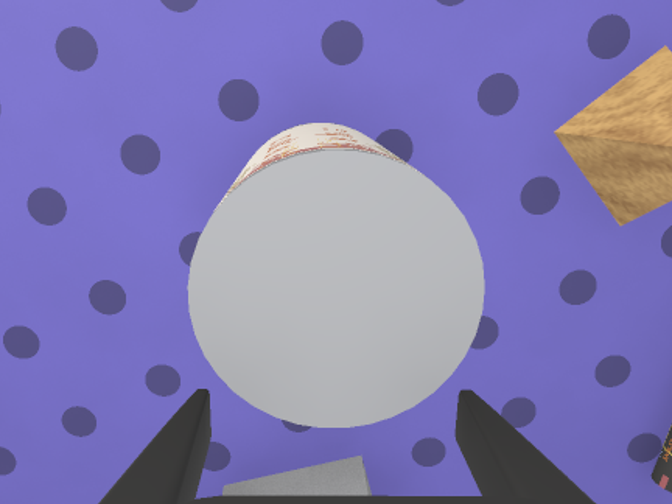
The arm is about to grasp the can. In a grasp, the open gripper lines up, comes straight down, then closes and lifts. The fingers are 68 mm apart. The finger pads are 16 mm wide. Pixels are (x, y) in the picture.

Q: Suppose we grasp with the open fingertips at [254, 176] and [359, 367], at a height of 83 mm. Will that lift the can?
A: No
